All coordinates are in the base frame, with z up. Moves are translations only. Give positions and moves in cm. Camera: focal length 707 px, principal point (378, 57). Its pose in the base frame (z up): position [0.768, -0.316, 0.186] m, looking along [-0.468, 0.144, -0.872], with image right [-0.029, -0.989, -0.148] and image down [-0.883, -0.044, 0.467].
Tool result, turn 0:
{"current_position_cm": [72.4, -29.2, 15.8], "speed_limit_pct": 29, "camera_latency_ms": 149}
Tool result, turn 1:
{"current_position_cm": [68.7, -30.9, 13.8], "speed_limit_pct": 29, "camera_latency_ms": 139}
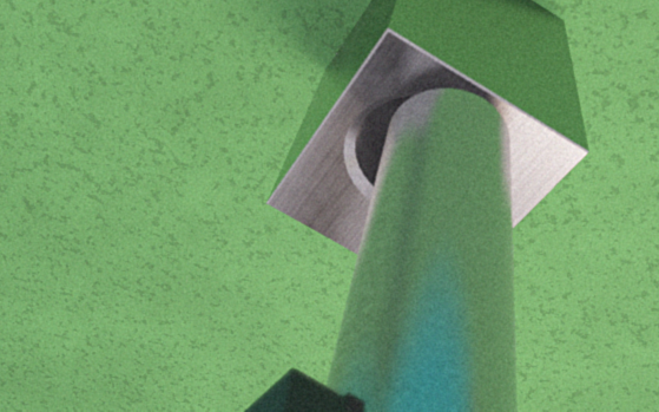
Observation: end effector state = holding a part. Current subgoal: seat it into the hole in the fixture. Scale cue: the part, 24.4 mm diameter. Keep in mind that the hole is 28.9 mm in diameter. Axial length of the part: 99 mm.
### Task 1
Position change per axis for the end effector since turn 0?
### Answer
[-3.7, -1.7, -2.0]

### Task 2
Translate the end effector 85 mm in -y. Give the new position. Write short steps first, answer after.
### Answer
Now at [68.7, -30.9, 13.8]
Move by [0.0, -8.5, 0.0]
x: 68.7 + 0.0 = 68.7
y: -30.9 - 8.5 = -39.4
z: 13.8 + 0.0 = 13.8
Final answer: [68.7, -39.4, 13.8]
